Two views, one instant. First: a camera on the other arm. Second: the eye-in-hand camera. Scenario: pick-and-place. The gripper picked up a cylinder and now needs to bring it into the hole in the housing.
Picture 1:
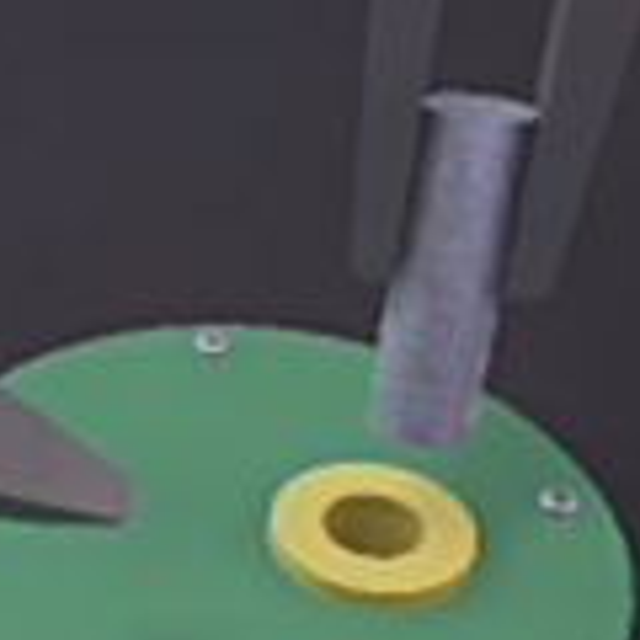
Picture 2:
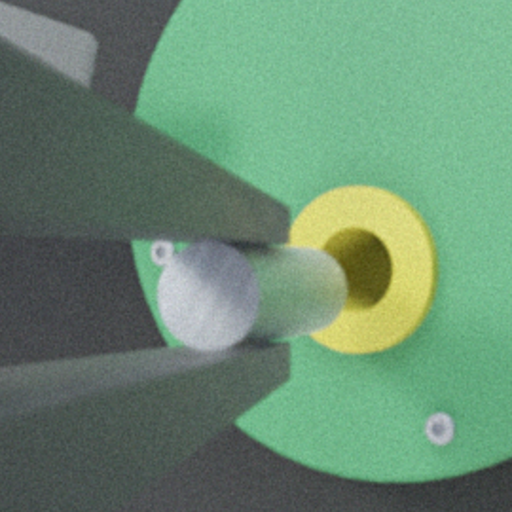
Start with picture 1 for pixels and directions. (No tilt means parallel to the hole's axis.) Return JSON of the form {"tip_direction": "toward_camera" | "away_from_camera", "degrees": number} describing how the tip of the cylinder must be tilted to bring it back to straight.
{"tip_direction": "away_from_camera", "degrees": 11}
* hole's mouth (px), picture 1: (373, 525)
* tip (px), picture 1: (418, 427)
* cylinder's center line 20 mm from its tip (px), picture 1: (448, 272)
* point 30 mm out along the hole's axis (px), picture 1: (412, 330)
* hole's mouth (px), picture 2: (354, 269)
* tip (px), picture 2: (305, 290)
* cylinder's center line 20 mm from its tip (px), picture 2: (261, 293)
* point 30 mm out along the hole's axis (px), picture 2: (259, 270)
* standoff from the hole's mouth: 16.5 mm
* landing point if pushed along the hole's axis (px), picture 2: (353, 288)
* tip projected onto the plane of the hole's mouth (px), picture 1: (396, 529)
